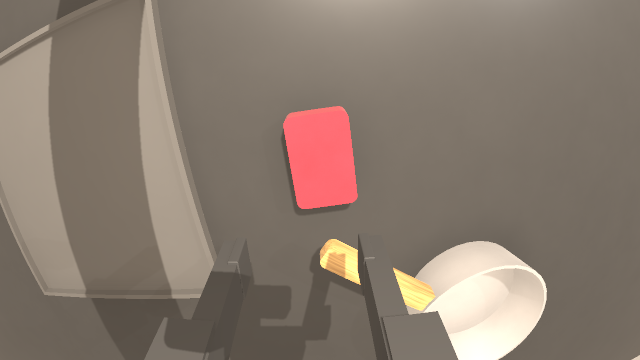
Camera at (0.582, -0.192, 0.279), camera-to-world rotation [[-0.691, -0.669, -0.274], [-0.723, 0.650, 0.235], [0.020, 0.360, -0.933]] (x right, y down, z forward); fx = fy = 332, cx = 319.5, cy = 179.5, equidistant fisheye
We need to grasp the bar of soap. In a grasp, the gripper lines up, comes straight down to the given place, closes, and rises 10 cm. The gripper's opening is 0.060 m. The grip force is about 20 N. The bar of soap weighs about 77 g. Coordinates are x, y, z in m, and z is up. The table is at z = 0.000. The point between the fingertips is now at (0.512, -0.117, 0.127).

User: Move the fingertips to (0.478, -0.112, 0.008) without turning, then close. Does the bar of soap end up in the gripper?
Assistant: No
